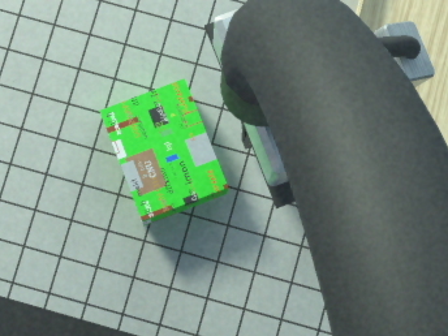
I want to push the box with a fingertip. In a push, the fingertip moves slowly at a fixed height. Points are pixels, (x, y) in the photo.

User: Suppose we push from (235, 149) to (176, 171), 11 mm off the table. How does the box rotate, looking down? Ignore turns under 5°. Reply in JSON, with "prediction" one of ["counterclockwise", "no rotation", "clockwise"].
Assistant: {"prediction": "clockwise"}
